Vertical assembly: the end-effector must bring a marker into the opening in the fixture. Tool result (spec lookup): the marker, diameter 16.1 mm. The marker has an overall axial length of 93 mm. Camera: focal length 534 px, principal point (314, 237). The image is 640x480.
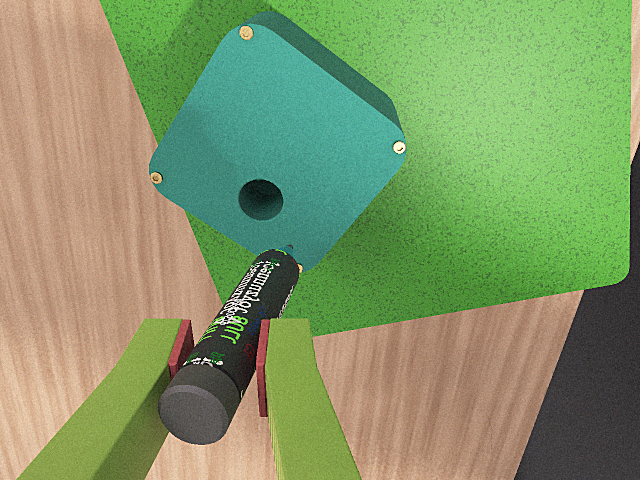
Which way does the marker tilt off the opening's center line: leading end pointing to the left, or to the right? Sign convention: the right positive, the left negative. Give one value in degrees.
9
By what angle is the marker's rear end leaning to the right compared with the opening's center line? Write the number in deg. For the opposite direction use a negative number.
-9
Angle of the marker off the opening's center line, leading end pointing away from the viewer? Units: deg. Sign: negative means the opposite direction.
3
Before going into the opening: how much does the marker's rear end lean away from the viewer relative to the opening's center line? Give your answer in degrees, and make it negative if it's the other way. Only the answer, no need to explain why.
-3
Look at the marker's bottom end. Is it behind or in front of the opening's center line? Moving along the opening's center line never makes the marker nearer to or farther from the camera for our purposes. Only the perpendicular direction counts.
Behind
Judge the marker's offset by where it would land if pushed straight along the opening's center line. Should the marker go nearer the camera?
Yes
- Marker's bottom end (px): (290, 246)
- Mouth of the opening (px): (260, 200)
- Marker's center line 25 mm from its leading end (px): (273, 276)
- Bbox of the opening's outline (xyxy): [238, 179, 283, 221]
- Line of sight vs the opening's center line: 25 degrees
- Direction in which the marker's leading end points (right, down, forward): [0.19, -0.38, 0.91]
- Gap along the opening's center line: 13.3 mm
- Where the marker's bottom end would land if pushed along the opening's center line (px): (293, 229)
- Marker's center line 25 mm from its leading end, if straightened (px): (283, 282)
